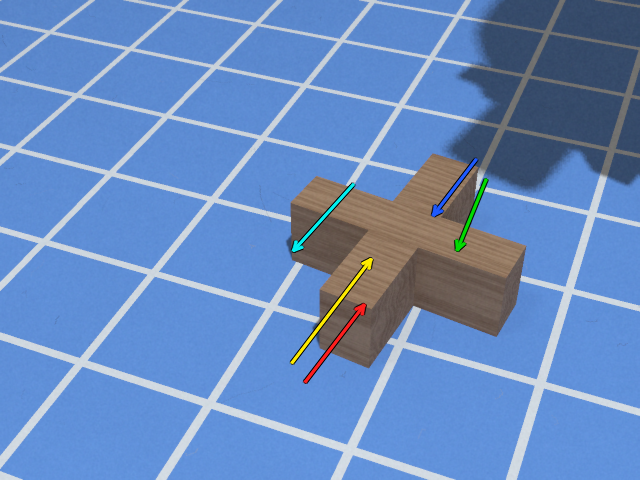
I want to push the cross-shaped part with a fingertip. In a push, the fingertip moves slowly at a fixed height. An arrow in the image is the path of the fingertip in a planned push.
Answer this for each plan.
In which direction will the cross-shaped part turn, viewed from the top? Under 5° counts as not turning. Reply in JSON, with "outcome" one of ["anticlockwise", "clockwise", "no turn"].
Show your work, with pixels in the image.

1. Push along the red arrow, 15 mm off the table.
Center of mass: (403, 253)
Path: (305, 381) to (364, 305)
Looking along the push, its line passes 1 mm right of the center of mass.
That leaves almost no lever to turn it.
Answer: {"outcome": "no turn"}
